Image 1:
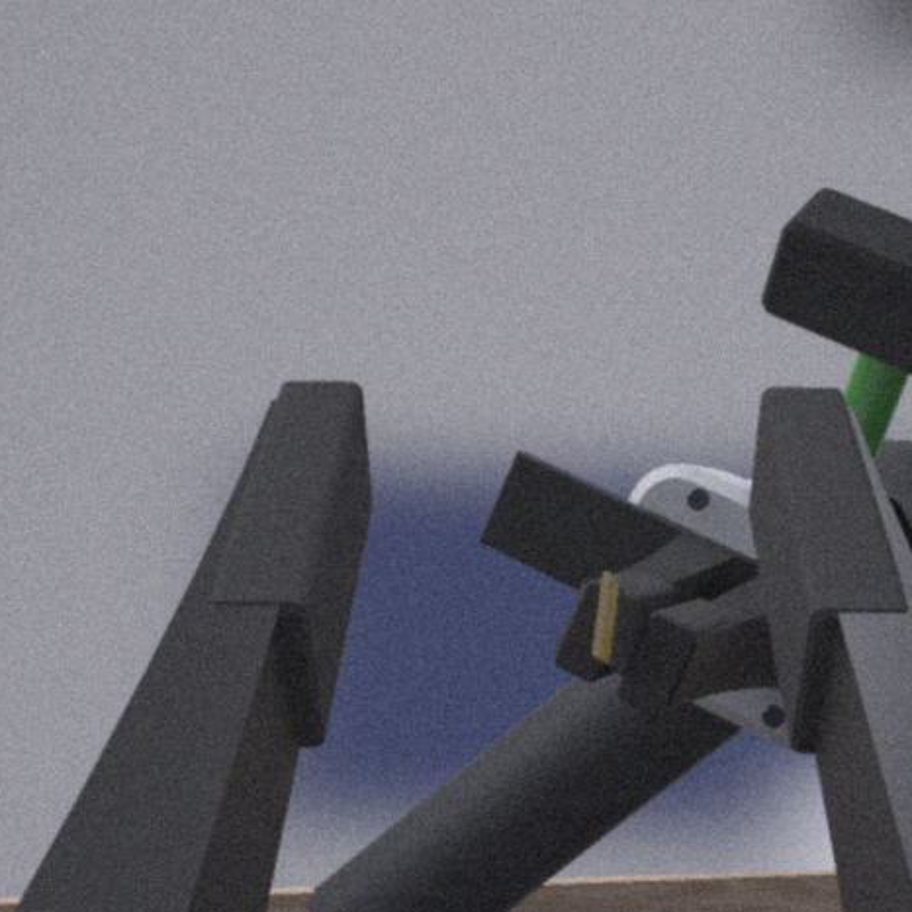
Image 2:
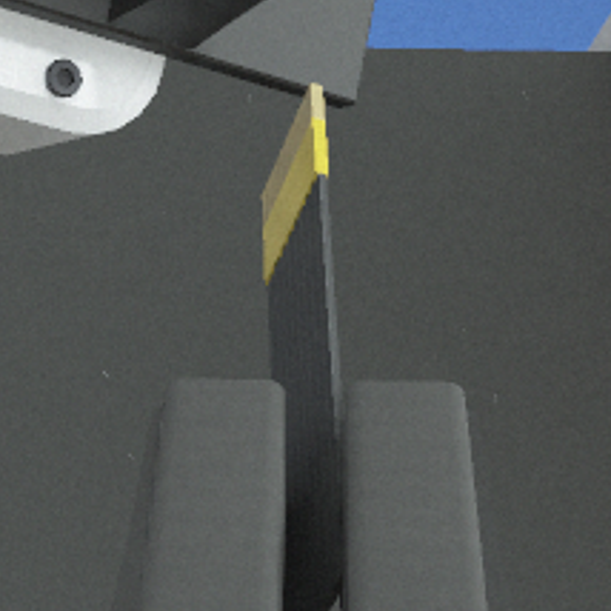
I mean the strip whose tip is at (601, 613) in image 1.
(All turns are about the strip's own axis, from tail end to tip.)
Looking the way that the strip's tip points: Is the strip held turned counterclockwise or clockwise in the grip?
clockwise
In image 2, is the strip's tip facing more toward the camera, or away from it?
away
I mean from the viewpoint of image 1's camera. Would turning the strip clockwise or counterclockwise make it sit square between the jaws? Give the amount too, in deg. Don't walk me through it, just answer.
clockwise, 20°
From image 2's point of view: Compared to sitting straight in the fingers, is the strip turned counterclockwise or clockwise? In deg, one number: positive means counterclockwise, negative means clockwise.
-20
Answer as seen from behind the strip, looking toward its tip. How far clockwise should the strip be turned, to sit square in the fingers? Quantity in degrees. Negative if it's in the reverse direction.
-20
